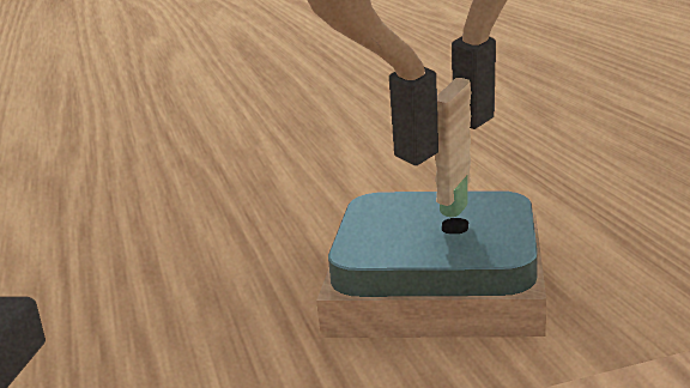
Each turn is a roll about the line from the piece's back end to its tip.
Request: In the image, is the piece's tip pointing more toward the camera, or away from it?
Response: Away
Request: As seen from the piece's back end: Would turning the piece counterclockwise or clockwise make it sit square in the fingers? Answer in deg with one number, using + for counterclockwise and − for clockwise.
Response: -14
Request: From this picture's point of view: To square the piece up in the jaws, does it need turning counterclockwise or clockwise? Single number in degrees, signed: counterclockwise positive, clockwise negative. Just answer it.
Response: -14
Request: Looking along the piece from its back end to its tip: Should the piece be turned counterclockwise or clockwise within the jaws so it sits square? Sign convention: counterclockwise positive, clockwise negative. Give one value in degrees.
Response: -14
